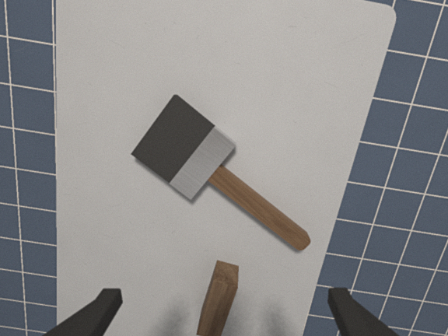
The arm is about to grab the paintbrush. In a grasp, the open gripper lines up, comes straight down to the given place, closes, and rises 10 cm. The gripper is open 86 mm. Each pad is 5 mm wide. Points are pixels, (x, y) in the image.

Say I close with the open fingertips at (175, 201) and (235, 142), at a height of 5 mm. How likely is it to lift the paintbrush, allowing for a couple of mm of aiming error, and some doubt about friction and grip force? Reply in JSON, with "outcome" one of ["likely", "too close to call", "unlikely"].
{"outcome": "too close to call"}
